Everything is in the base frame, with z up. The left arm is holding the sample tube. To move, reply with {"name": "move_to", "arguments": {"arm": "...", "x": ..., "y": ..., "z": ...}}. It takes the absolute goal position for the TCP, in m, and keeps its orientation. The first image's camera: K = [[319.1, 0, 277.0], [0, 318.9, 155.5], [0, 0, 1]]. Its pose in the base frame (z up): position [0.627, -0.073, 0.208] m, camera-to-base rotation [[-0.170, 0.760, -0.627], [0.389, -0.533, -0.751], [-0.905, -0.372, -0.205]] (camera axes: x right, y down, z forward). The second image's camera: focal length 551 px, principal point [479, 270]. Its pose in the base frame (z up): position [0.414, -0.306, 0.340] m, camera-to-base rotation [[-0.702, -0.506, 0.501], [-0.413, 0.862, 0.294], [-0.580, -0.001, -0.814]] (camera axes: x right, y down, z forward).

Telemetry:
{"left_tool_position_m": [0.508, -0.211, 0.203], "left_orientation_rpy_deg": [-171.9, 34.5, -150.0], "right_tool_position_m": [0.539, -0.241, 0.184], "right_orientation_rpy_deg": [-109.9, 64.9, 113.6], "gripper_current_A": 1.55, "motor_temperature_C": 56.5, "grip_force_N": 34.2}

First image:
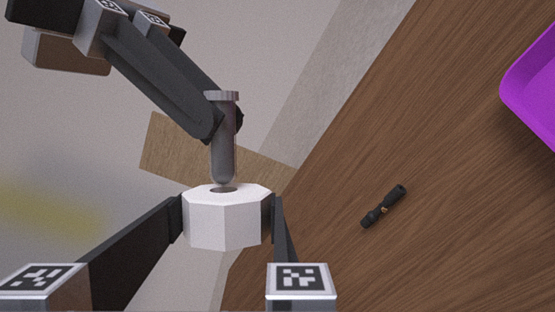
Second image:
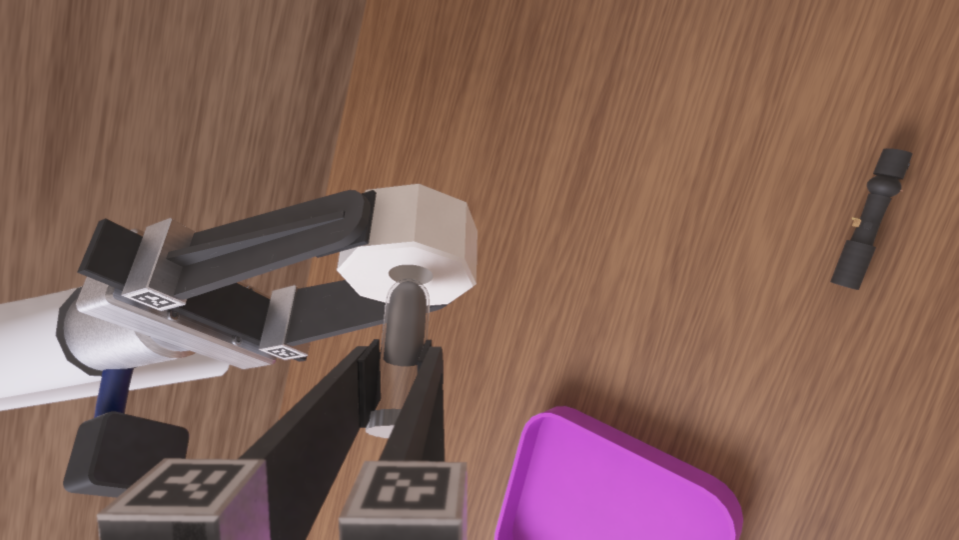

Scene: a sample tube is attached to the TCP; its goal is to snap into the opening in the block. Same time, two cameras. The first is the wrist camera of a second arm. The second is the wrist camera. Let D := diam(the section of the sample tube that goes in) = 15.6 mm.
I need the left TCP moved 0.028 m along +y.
{"name": "move_to", "arguments": {"arm": "left", "x": 0.508, "y": -0.183, "z": 0.203}}
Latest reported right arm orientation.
[-109.9, 64.9, 113.6]
